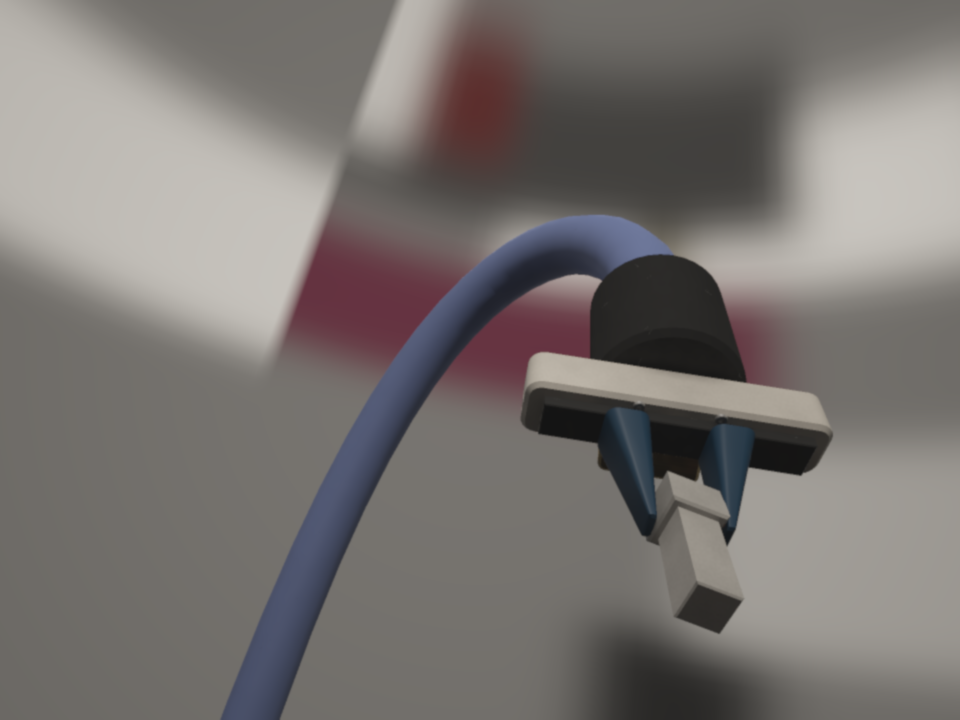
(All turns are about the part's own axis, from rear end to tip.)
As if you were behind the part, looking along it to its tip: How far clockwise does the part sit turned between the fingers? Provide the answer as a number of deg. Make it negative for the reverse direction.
-13

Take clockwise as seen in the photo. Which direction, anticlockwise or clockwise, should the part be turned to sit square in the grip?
anticlockwise

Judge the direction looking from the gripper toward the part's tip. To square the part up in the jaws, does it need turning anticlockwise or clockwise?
clockwise
